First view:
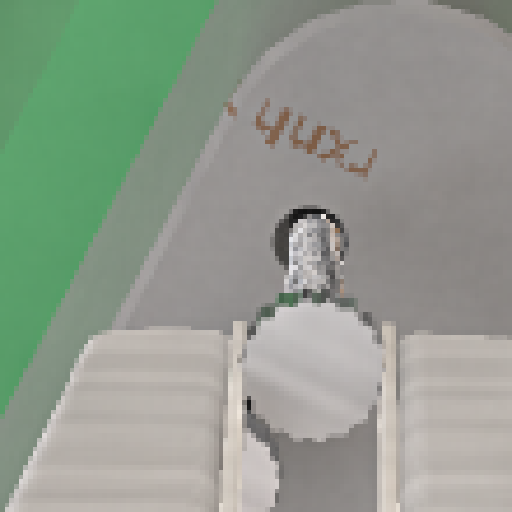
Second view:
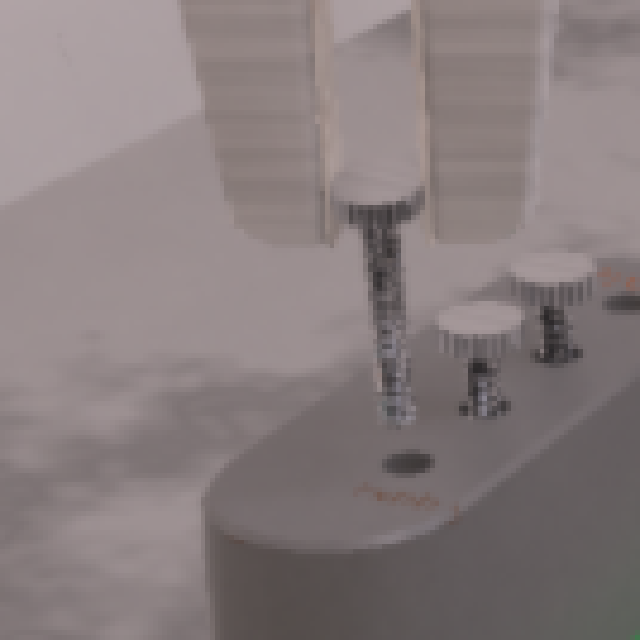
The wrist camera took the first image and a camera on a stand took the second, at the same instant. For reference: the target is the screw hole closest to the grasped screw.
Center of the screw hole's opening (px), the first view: (310, 242)
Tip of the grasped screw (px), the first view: (316, 240)
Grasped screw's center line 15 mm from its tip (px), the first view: (313, 330)
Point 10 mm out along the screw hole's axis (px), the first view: (307, 325)
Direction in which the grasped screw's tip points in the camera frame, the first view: [-0.01, -0.08, 1.00]
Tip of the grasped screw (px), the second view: (396, 417)
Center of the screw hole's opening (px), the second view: (408, 463)
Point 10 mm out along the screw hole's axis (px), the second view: (401, 345)
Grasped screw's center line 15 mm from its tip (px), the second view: (382, 250)
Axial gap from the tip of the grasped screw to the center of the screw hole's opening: 5.1 mm
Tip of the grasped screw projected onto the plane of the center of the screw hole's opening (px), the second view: (399, 477)
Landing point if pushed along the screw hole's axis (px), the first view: (317, 199)

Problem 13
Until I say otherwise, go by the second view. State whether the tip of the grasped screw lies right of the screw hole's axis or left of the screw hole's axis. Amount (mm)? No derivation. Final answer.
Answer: 0.7 mm left

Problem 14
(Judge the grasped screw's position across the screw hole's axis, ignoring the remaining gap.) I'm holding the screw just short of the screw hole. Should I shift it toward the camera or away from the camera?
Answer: I should shift it away from the camera.

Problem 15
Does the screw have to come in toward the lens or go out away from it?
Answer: out

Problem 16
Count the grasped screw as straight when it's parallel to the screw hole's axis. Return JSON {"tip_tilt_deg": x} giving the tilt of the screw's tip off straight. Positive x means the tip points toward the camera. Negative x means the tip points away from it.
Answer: {"tip_tilt_deg": -8}

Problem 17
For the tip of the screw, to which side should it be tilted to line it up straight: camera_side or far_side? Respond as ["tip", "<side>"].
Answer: ["tip", "camera_side"]
